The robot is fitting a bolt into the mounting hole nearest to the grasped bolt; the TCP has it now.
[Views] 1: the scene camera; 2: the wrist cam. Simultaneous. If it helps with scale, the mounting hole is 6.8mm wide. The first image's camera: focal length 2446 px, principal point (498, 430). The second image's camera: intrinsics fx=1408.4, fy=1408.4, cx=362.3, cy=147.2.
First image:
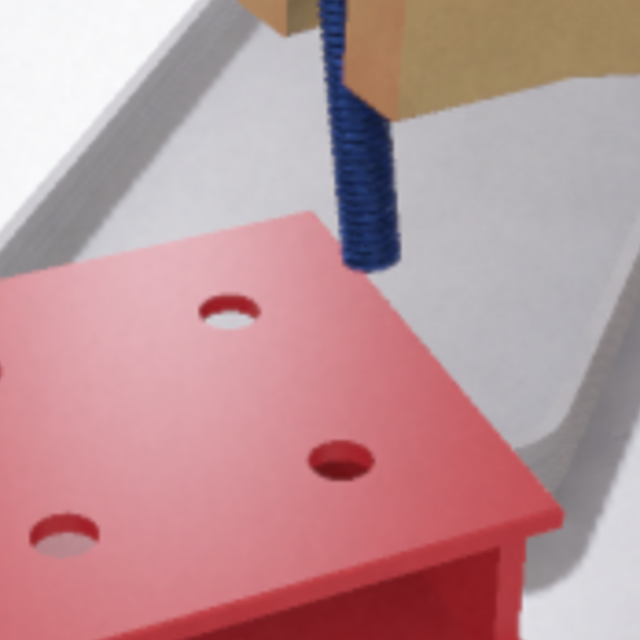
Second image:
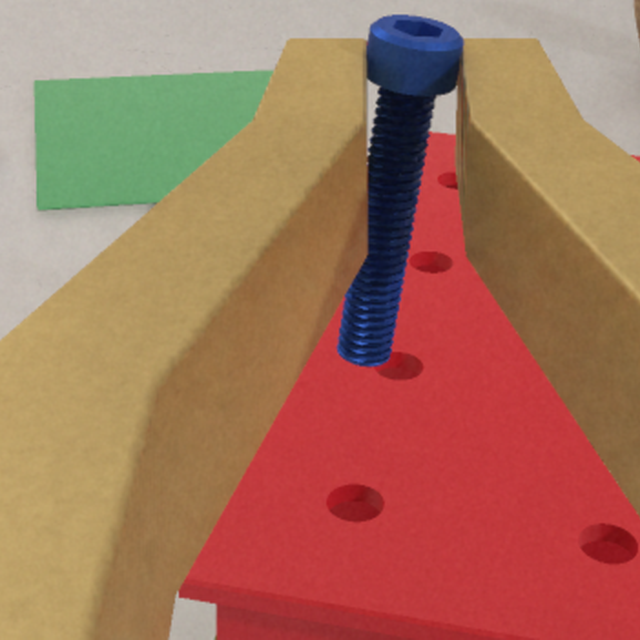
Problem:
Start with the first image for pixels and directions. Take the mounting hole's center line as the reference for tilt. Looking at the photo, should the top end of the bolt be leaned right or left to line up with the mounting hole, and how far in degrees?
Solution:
Right, 5°

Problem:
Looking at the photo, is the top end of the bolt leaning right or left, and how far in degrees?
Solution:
Left, 5°

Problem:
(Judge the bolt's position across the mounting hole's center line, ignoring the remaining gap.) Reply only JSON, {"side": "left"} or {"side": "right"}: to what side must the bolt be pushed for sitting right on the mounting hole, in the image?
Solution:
{"side": "left"}

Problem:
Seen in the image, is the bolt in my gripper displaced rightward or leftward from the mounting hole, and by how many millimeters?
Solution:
Rightward, 2.6 mm

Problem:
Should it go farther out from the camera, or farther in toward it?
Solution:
Farther in toward the camera, 2.0 mm.

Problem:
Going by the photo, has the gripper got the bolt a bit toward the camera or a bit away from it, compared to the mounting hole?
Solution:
A bit away from the camera, 2.0 mm.

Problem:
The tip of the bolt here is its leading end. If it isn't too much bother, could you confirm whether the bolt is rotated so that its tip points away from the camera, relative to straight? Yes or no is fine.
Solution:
No

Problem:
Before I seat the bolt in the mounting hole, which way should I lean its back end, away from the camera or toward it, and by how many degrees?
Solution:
Toward the camera, by 4 degrees.
